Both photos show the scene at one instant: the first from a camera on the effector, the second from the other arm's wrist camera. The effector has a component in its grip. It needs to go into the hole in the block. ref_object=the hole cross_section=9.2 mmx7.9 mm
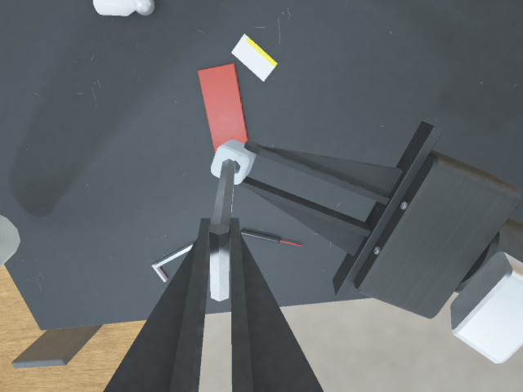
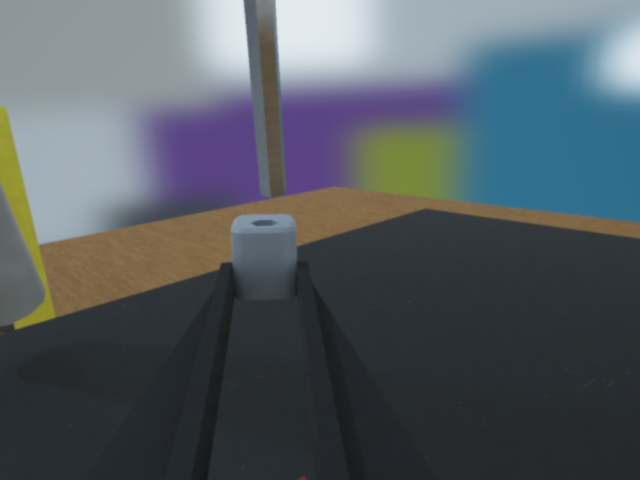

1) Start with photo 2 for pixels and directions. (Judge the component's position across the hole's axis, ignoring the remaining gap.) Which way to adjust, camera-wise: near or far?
Near.
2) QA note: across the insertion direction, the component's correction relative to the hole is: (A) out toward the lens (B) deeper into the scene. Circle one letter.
A
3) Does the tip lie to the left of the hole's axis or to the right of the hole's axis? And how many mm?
Right, 3.2 mm
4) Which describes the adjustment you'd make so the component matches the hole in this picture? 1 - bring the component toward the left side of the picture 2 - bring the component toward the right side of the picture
1
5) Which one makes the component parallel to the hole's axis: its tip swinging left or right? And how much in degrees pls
Left, 3°
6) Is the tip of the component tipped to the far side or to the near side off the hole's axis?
Far side
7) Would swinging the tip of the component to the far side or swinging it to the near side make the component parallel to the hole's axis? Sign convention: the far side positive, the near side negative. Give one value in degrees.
-15
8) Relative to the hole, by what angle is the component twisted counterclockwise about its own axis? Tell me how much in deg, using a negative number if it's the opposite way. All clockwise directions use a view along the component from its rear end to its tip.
+18
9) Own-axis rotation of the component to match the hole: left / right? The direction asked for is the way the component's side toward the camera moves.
Left
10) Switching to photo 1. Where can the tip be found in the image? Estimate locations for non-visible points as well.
(228,165)
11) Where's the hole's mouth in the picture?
(233,167)
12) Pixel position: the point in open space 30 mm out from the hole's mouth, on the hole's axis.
(219,180)
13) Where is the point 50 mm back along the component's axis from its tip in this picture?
(224,204)
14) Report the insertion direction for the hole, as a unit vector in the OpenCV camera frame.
[0.21, -0.32, 0.92]
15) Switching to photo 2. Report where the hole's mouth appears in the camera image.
(264,223)
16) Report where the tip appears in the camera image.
(273,193)
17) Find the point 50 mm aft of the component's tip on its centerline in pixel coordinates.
(260,16)
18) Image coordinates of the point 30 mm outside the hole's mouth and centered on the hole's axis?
(261,126)
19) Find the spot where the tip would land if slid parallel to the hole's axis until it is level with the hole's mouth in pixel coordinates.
(274,221)
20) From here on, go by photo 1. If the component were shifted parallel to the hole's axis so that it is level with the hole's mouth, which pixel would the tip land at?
(233,161)
